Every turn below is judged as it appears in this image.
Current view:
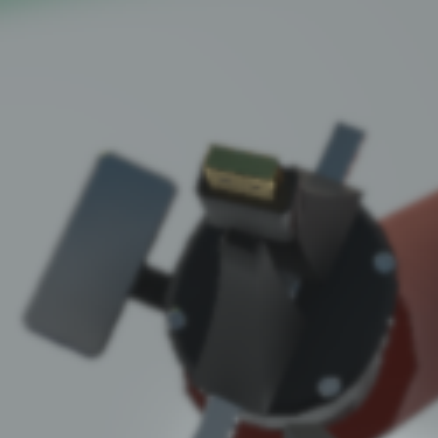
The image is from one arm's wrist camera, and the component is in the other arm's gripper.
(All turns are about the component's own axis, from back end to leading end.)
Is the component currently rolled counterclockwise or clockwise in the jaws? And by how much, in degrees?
Counterclockwise, 9°

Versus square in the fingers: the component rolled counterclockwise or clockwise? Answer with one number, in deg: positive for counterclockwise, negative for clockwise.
9
